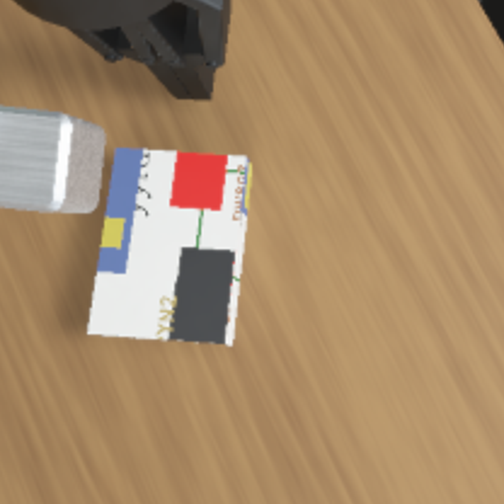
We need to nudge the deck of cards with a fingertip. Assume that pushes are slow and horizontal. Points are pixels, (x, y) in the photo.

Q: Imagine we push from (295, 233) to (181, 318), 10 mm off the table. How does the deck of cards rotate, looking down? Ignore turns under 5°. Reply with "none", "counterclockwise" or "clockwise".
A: clockwise
